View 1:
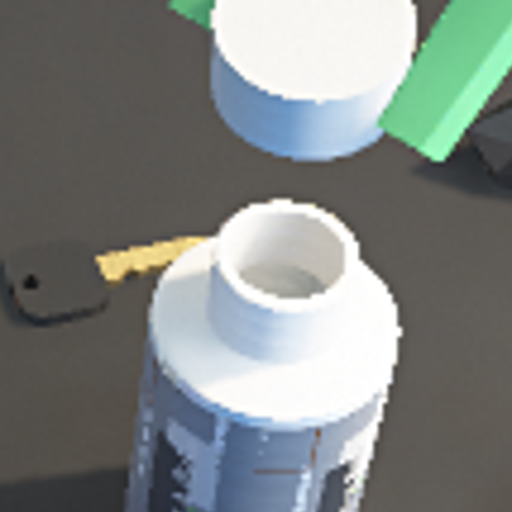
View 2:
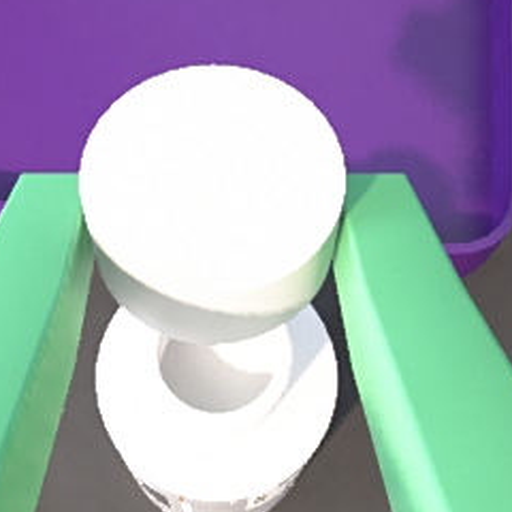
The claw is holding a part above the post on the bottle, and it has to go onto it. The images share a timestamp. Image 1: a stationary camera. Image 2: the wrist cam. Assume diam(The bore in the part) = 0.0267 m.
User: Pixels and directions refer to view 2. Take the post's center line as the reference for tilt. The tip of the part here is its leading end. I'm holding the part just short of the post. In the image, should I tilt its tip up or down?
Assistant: Up
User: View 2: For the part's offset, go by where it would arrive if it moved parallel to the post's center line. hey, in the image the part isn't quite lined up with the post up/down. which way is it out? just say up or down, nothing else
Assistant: up
